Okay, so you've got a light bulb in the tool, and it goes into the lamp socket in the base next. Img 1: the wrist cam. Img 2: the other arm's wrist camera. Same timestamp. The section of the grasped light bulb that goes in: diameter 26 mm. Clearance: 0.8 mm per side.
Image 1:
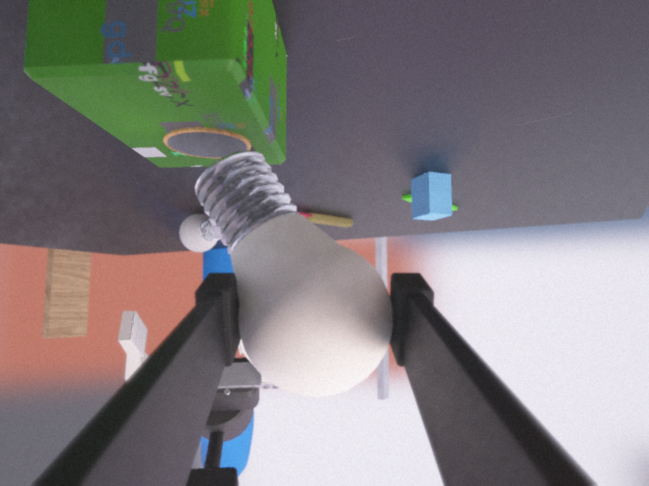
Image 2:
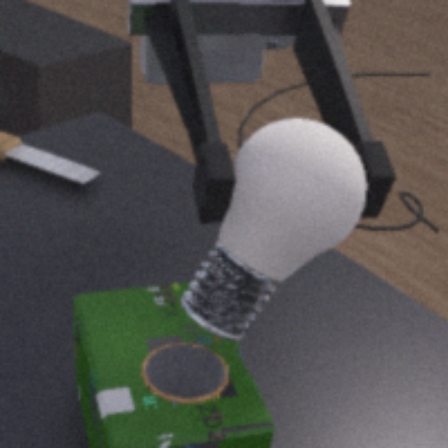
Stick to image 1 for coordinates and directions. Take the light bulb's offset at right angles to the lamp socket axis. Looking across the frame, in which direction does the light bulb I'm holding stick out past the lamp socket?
To the right.

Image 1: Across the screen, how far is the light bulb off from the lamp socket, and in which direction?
7 mm to the right

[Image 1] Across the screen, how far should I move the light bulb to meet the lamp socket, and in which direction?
7 mm to the left

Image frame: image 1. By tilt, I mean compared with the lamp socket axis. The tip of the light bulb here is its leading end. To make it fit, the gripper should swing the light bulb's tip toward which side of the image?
Right

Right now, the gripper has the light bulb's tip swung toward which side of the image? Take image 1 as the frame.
Left

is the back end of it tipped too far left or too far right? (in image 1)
right

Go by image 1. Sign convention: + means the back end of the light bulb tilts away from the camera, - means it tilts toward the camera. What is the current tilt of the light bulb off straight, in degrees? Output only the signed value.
-19

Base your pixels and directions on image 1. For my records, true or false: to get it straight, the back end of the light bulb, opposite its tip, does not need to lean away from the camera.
False

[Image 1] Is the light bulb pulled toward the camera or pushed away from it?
pulled
